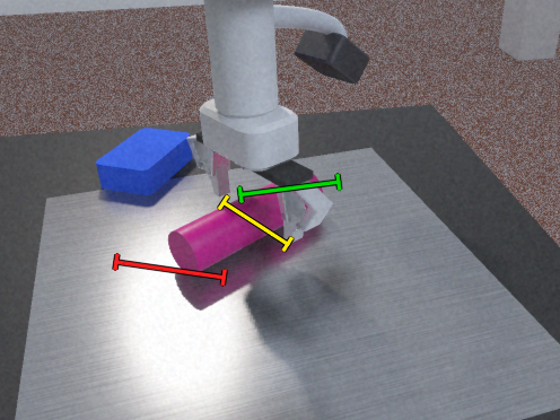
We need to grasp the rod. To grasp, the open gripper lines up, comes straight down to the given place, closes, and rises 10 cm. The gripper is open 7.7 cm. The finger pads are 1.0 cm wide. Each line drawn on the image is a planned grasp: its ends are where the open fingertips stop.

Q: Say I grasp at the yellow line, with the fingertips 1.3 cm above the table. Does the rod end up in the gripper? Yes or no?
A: Yes
